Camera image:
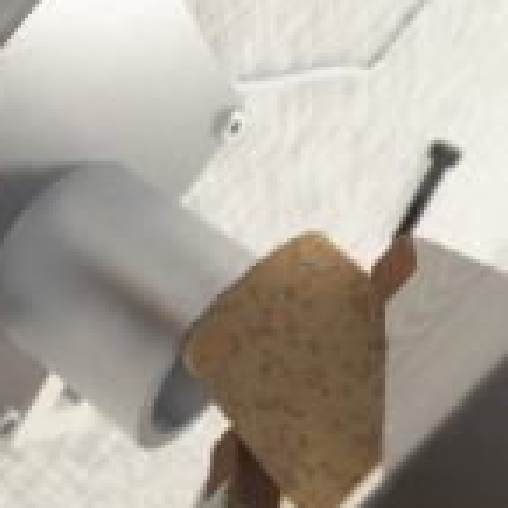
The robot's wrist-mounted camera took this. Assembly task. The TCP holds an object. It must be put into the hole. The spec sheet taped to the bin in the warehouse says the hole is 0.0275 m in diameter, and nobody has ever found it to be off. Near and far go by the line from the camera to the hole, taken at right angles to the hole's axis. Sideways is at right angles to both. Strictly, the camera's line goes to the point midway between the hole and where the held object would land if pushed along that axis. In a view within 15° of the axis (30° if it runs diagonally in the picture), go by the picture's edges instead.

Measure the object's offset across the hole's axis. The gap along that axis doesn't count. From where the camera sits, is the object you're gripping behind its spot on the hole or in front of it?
In front
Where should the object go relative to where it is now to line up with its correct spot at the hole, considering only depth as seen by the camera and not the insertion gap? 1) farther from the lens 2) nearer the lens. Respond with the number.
1
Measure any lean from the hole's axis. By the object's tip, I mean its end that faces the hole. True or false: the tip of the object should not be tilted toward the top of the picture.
True
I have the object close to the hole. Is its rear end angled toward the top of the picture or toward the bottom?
Bottom
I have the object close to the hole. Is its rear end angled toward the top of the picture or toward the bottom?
Bottom
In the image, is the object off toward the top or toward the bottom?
Top
